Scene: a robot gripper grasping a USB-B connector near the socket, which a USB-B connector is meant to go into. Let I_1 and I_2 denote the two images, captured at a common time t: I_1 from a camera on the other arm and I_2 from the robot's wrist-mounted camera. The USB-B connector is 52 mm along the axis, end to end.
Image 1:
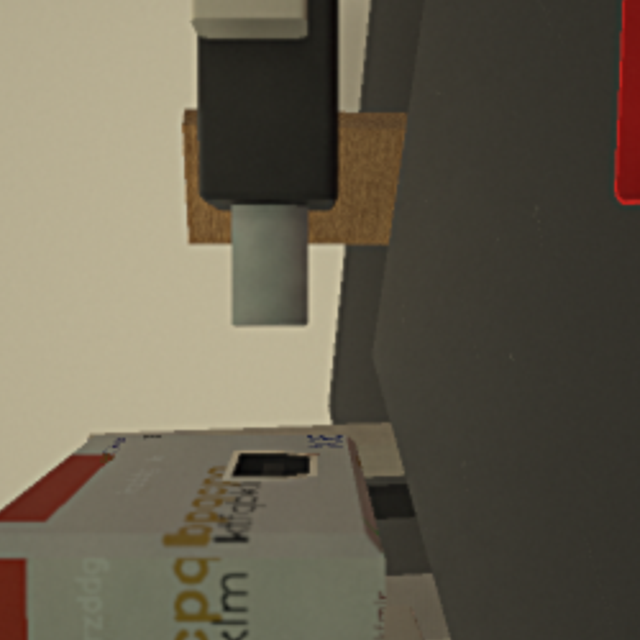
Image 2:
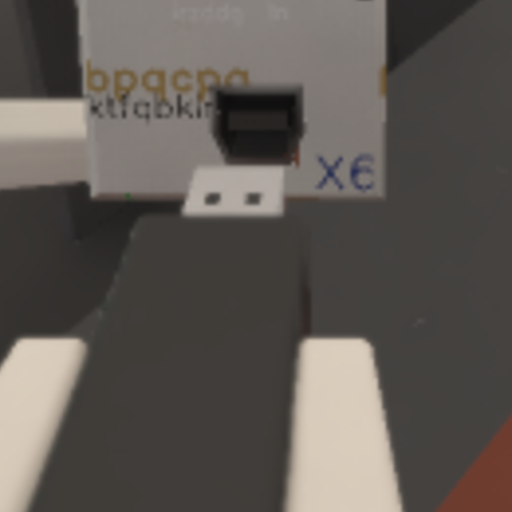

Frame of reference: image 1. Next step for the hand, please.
It's lined up and straight, so push it straight in.
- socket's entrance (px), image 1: (272, 465)
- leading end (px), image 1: (272, 323)
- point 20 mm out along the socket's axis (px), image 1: (272, 272)
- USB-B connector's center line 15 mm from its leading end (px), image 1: (272, 176)
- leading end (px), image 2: (241, 200)
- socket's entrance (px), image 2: (257, 124)
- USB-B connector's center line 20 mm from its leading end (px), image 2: (210, 351)
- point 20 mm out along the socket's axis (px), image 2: (234, 234)
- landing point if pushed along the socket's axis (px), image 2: (257, 124)
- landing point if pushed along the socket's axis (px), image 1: (272, 465)
